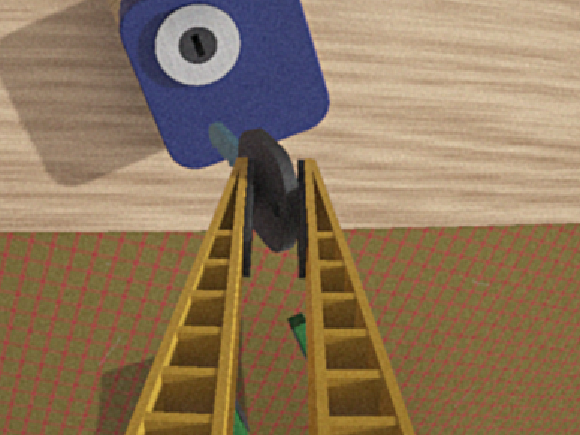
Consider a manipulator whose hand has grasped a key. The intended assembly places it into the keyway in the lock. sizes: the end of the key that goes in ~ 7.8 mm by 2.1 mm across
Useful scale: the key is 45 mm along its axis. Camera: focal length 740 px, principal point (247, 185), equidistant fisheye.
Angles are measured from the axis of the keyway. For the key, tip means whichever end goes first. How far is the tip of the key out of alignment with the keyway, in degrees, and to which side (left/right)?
14 degrees, left
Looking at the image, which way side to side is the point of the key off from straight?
Left
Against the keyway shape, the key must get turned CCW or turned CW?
CCW
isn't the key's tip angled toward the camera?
yes
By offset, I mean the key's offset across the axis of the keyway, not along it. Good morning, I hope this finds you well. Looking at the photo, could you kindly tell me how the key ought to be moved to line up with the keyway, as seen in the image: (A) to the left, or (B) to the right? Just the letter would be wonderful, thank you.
B
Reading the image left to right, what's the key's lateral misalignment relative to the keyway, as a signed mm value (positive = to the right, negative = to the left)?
-3.4 mm
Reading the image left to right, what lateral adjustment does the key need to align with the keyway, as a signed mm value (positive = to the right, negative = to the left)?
+3.4 mm
